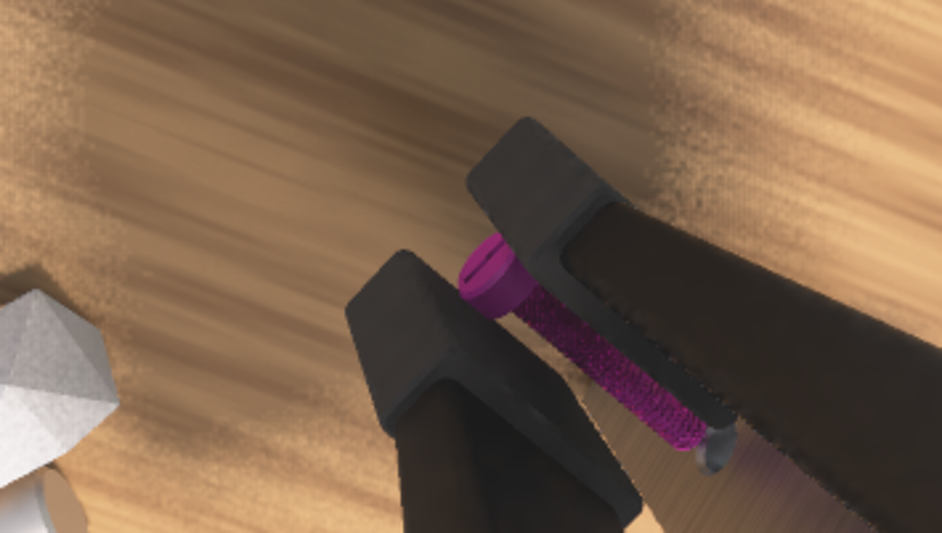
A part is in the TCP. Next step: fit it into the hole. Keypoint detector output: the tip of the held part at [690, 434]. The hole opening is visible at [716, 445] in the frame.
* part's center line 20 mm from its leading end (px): [566, 330]
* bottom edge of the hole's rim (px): [705, 469]
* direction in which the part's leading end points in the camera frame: [0.76, 0.63, 0.18]
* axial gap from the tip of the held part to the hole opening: 3 mm
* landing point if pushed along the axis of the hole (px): [716, 446]

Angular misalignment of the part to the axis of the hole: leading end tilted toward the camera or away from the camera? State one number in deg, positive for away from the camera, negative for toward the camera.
+6

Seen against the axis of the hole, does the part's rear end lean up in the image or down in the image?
up

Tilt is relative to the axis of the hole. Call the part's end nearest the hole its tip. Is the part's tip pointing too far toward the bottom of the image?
Yes
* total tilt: 15 deg
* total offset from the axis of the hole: 0 mm
